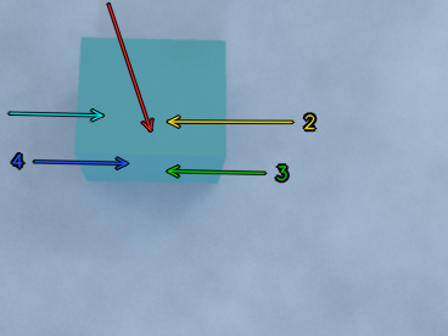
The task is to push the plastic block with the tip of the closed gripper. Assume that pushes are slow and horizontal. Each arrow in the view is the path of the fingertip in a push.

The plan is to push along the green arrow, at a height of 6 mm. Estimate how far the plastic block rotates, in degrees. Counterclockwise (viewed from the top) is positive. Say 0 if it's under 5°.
-32

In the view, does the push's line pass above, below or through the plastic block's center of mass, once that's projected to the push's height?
Below it

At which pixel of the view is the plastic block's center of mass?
[152, 114]

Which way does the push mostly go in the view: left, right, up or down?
left

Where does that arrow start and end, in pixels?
From [264, 173] to [168, 171]
